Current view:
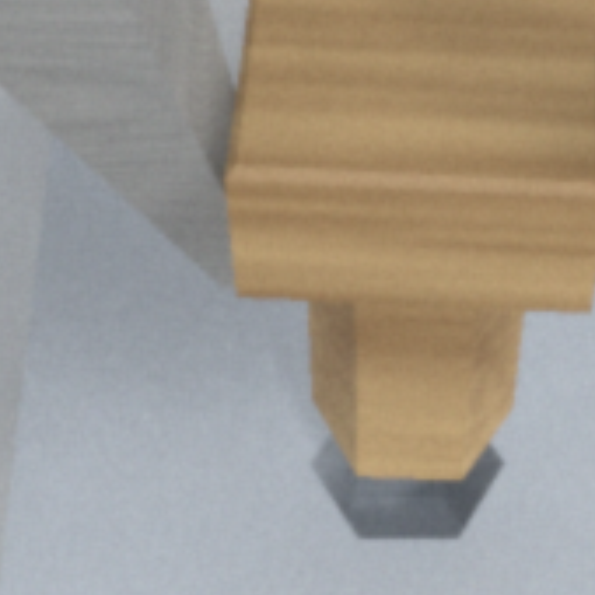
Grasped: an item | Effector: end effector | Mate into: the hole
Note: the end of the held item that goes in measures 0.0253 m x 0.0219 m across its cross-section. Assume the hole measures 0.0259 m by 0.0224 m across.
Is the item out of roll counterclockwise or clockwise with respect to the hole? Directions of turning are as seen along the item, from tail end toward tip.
Clockwise

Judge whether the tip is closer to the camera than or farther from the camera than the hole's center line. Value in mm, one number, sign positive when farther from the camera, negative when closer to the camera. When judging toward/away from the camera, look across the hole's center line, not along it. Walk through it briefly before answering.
Tip at (412, 407), hole at (407, 462)
Gap along the axis ≈ 13.7 mm
Pushed straight in, it lands at (408, 461)
Its miss has a component of 1.4 px farther from the camera
Scale that way ≈ 6.56 px/mm
Offset = 1.4 / 6.56 = 0.2 mm
Final answer: 0.2

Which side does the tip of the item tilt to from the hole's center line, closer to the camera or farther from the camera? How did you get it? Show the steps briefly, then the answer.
If it were straight, the item would be seen about 32° from end-on
It's seen about 34° from end-on
Its tail end leans 34 - 32 = 2° farther from the camera, so its tip points closer to the camera
Final answer: Closer

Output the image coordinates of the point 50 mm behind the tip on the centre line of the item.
(422, 137)

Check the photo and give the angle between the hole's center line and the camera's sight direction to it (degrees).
30°
